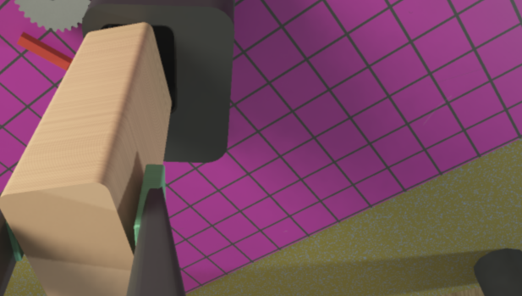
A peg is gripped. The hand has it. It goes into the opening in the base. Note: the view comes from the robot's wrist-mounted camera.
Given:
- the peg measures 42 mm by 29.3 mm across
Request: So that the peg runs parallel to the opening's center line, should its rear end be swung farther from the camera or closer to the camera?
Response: farther
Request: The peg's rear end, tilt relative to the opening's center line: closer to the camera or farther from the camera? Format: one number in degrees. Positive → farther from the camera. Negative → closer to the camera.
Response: -4
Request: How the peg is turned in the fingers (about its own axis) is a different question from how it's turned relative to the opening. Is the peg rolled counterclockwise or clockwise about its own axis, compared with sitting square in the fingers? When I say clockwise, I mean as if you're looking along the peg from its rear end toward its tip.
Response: counterclockwise
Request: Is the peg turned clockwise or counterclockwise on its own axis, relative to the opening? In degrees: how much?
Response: counterclockwise, 12°
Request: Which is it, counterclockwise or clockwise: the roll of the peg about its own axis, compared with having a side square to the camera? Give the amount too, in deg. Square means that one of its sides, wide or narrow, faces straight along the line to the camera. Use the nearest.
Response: counterclockwise, 31°
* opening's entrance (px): (140, 71)
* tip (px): (130, 72)
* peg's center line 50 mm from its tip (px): (110, 134)
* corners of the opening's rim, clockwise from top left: (100, 25), (173, 27), (175, 113), (110, 111)
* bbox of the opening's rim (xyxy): [100, 25, 175, 113]
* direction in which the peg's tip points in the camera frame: [0.02, -0.57, 0.82]
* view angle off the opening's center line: 32°
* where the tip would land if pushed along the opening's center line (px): (130, 69)
